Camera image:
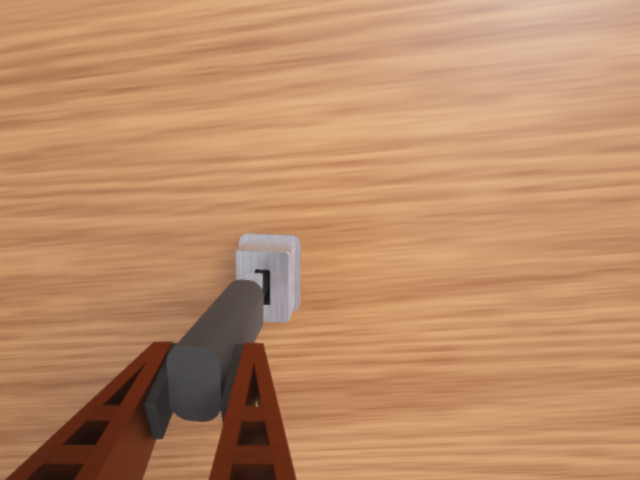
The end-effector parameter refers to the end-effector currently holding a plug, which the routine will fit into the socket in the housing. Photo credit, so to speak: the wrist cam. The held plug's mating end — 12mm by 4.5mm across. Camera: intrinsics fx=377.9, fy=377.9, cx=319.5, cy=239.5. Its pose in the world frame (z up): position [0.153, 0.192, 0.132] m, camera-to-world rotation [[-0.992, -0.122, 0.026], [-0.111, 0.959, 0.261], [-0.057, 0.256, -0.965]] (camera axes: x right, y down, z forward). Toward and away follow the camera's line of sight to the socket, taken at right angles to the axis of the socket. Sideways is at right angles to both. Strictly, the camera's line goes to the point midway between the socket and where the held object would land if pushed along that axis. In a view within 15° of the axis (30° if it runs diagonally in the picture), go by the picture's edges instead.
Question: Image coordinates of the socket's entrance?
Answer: [262, 287]
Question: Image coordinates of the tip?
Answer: [255, 291]
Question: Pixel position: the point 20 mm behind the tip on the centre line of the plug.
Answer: [237, 318]
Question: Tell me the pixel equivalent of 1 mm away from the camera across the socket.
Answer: 2.8
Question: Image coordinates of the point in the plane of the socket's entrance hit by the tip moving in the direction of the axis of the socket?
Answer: [260, 283]
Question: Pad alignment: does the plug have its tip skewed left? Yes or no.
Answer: no
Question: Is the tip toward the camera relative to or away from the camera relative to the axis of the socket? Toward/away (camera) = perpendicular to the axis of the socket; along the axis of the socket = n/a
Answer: toward
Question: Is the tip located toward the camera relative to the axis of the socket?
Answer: yes
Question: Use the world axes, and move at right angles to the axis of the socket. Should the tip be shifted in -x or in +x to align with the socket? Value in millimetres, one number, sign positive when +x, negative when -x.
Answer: -0.9
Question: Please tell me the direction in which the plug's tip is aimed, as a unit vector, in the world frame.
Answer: [-0.02, 0.03, -1.00]
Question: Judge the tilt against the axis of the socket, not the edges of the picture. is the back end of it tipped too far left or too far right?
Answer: left
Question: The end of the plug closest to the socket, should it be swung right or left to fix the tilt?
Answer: It should be swung left.
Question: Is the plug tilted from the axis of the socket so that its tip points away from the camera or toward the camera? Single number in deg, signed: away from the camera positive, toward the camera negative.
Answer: 1
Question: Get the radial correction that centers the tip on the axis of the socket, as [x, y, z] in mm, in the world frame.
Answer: [-0.9, 1.4, 0.0]
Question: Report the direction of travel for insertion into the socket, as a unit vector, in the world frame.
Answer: [0.00, 0.00, -1.00]
